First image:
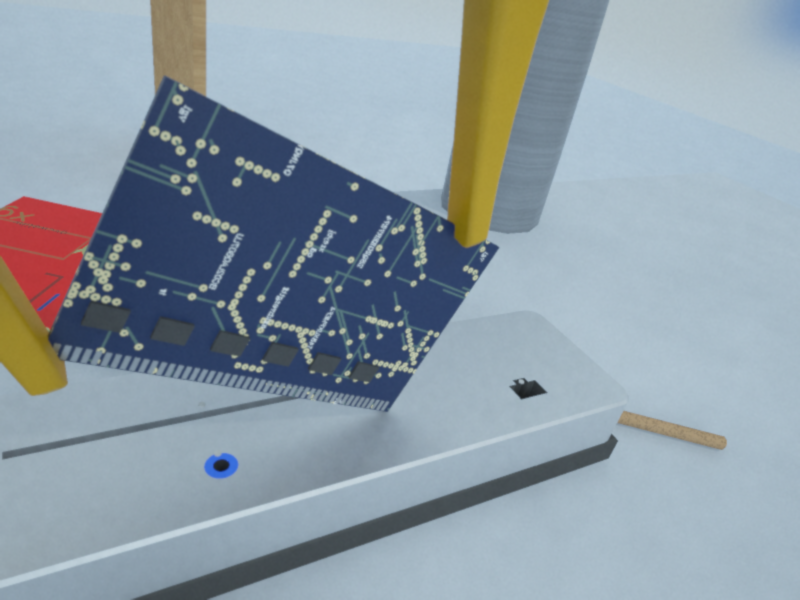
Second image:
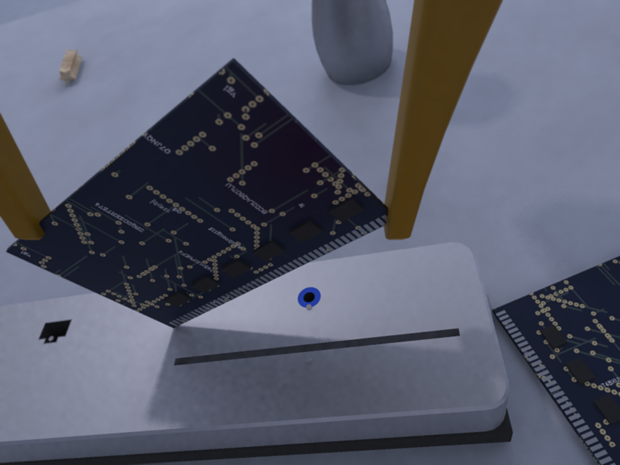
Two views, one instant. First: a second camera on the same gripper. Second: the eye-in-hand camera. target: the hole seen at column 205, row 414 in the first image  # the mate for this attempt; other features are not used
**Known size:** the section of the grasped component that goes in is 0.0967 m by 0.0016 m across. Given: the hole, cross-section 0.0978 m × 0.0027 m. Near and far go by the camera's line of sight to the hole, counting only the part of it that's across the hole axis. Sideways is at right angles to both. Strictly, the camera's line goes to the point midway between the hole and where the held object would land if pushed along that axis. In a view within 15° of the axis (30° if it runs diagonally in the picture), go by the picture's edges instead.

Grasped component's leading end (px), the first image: (250, 388)
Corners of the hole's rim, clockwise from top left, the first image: (9, 450), (352, 381), (356, 386), (9, 458)
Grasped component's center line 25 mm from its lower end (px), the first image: (296, 310)
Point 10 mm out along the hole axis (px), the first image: (204, 388)
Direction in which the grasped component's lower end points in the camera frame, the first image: [-0.52, 0.81, 0.27]
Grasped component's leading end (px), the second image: (268, 280)
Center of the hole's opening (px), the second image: (308, 347)
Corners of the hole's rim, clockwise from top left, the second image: (179, 358), (453, 328), (455, 336), (177, 365)
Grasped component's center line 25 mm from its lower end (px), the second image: (210, 244)
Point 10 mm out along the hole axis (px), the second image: (300, 334)
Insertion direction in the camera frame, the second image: [0.25, 0.62, 0.75]
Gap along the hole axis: 21 mm
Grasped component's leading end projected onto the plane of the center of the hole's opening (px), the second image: (286, 312)
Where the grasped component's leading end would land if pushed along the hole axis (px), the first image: (247, 444)
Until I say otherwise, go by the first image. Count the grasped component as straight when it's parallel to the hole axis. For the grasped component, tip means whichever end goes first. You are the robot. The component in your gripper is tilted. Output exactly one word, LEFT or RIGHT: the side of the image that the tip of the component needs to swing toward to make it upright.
RIGHT
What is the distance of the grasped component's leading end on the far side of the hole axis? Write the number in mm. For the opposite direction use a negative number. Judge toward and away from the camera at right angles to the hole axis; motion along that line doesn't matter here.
-12
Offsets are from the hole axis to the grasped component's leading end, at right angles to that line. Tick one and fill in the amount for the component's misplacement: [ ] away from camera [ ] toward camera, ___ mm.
Toward camera, 12 mm
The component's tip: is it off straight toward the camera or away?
Toward, by 8°.
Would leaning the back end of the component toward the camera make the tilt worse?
No
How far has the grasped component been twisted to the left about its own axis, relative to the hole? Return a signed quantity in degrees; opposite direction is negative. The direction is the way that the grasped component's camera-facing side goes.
-1
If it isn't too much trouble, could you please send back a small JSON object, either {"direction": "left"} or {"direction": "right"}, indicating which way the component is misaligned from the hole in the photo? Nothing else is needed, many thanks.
{"direction": "right"}
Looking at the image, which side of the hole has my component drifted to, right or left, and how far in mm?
Right, 12 mm
